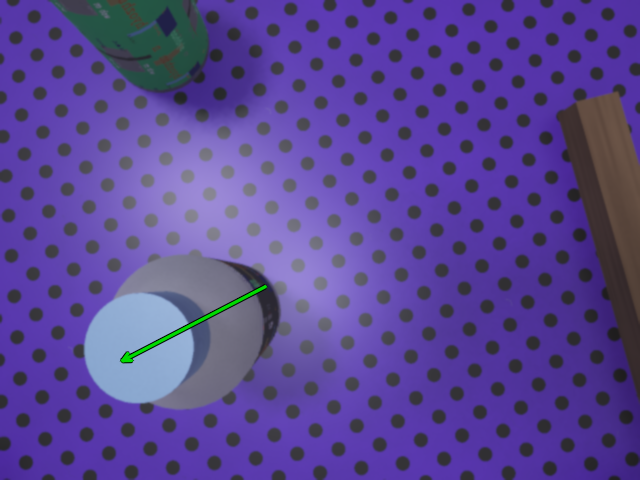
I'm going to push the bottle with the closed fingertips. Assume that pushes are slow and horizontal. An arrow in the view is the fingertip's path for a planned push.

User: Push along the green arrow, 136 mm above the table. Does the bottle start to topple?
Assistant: Yes.

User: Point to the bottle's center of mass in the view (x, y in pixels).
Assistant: (207, 321)
